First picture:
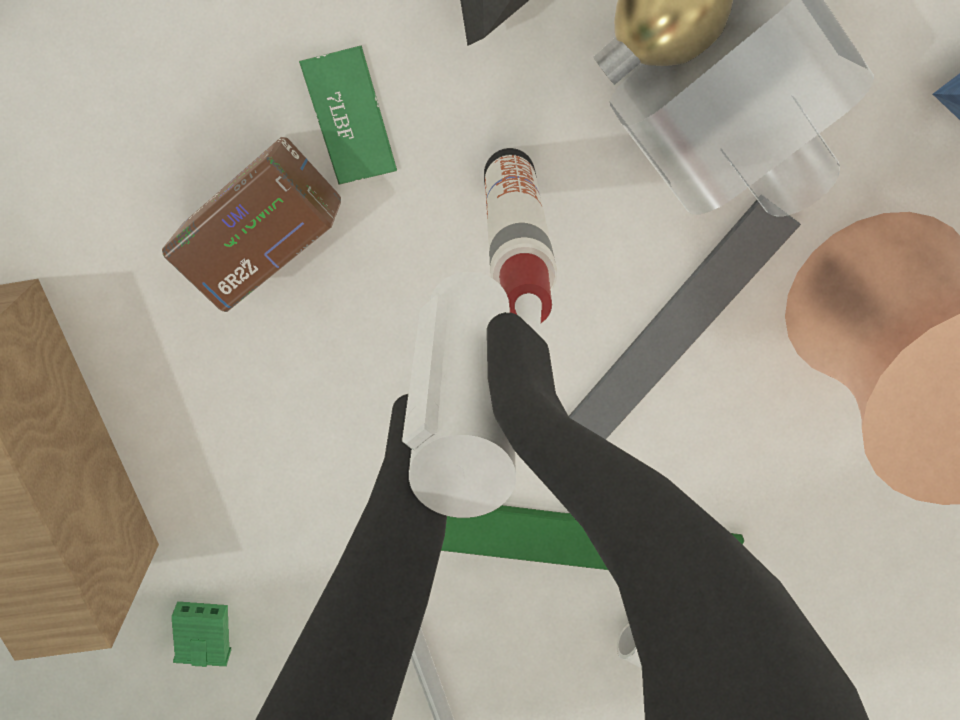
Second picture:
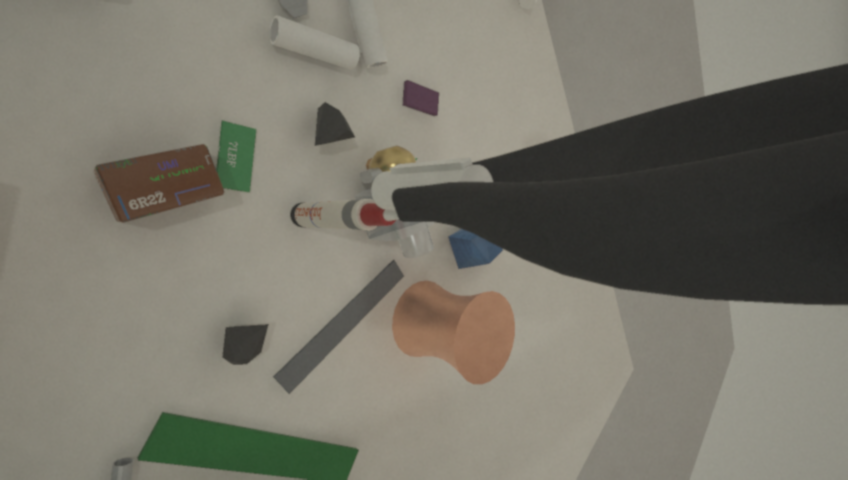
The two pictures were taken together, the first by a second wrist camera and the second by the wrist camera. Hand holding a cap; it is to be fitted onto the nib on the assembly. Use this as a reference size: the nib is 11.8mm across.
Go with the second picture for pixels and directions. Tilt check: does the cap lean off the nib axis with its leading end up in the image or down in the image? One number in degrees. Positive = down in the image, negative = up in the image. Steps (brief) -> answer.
Leading end at (387, 190)
10 mm back along its center line: (400, 190)
If it were straight, that would be at (401, 189)
The difference has a component of 1.0 px down in the image
At about 2.44 px/mm, that's 1.0 / 2.44 = 0.4 mm
Its tail end leans asin(0.4 / 10) = 2° that way, so its leading end points up in the image
Final answer: -2

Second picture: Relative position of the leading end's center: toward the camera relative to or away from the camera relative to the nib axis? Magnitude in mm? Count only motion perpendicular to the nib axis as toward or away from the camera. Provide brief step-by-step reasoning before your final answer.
The second picture: leading end at (387, 190), nib at (402, 214)
The first picture: leading end at (469, 306), nib at (531, 328)
Let g be the gap along the axis, d the offset away from the second picture's camera, and s the offset downward in the second picture
s ≈ -10.8 mm
In the second picture it looks -6.5 mm out along the axis: 0.61 g + 0.79 d + 0.04 s = -6.5
In the first picture it looks -11.9 mm across the axis (right is positive): 0.97 d + 0.25 s = -11.9
Solving: g = 2.3 mm, d = -9.5 mm
Final answer: toward, 9.5 mm
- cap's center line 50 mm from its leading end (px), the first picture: (463, 463)
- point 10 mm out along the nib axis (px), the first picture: (534, 351)
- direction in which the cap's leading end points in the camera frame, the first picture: [0.01, -0.54, 0.84]
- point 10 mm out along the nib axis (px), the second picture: (416, 214)
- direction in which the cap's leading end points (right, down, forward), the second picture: [-0.63, -0.08, 0.77]
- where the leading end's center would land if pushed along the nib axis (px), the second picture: (384, 190)
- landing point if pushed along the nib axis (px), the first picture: (469, 301)

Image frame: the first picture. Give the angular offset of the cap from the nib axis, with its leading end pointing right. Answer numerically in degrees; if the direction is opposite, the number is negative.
1

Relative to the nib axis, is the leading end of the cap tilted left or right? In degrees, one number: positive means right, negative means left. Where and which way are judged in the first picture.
1
